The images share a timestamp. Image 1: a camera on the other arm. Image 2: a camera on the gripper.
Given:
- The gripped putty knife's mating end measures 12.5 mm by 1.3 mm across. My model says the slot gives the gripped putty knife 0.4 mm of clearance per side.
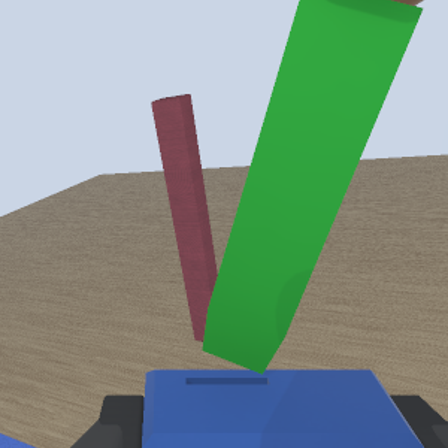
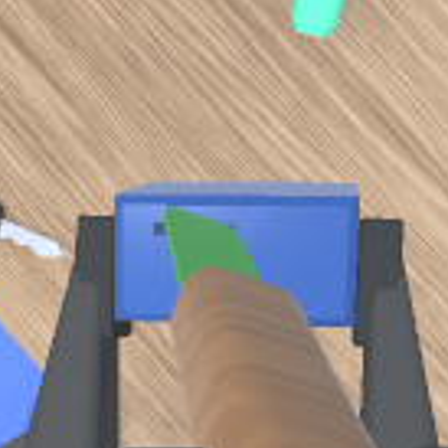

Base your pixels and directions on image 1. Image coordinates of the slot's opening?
(227, 381)
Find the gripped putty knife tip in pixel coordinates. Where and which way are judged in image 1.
(232, 361)
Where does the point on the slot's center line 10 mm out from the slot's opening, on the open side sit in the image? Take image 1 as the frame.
(231, 325)
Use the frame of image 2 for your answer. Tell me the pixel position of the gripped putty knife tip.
(198, 217)
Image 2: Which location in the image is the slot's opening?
(194, 229)
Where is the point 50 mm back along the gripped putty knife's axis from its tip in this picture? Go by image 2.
(233, 314)
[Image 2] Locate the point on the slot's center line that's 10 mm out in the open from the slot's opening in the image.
(186, 235)
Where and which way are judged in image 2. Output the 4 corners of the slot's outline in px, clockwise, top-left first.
(153, 222), (236, 223), (235, 236), (153, 235)
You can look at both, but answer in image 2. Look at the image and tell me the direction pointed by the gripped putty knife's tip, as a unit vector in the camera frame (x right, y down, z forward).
[0.00, -0.39, 0.92]
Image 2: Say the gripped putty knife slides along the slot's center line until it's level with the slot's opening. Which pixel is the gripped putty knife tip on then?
(200, 215)
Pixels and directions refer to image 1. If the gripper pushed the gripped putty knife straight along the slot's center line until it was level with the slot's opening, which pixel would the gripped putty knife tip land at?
(231, 374)
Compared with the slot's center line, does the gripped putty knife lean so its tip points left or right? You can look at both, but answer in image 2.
Left
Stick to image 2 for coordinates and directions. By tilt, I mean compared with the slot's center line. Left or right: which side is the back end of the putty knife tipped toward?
Right
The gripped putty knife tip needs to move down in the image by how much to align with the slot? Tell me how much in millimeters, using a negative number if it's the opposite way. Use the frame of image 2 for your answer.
2.2
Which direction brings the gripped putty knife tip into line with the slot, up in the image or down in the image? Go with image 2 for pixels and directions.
Down
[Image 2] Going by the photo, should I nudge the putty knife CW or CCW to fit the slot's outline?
Nudge it 21° CCW.
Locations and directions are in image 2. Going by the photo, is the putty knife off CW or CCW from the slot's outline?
It's off 21° CW.
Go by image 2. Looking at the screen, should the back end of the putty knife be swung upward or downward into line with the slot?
upward
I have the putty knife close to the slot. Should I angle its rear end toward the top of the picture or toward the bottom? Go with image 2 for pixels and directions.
Top
